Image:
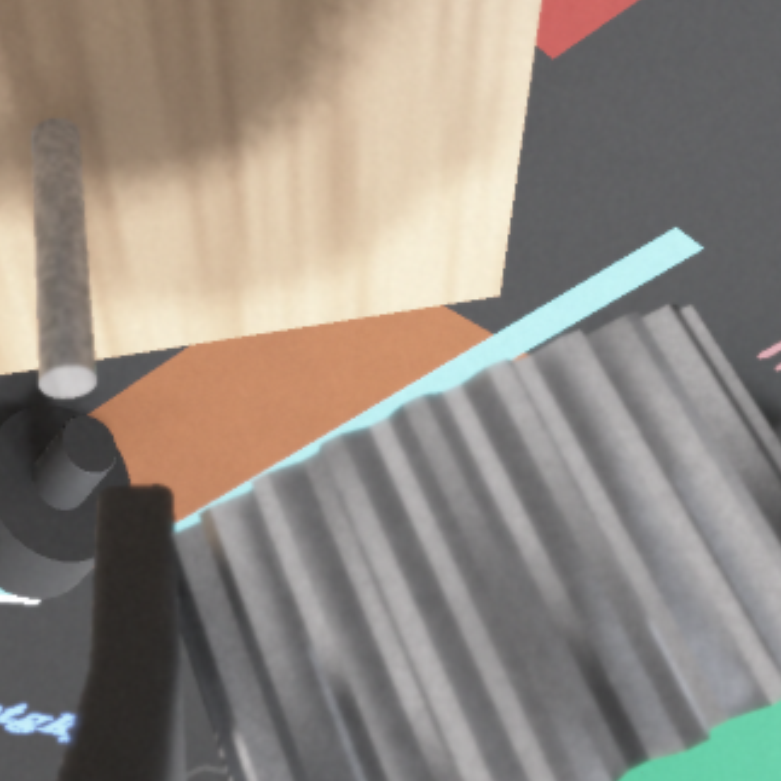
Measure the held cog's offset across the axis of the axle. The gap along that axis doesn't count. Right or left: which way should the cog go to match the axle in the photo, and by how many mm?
Left, 30.8 mm

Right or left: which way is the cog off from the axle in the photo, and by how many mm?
Right, 30.8 mm

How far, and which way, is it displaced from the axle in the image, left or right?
30.8 mm right

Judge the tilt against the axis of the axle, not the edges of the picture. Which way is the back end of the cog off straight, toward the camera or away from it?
Away from the camera, by 18°.

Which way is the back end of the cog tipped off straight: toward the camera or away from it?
The back end is tipped away from the camera.

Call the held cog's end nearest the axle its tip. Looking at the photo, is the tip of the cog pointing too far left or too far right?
It's pointing too far left.

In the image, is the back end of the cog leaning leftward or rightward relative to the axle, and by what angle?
Rightward, 12°

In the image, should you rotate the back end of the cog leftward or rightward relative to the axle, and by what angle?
Leftward, 12°

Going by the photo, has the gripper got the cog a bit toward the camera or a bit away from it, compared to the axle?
A bit toward the camera, 1.4 mm.

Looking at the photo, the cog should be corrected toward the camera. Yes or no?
No

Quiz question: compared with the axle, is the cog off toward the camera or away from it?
Toward it
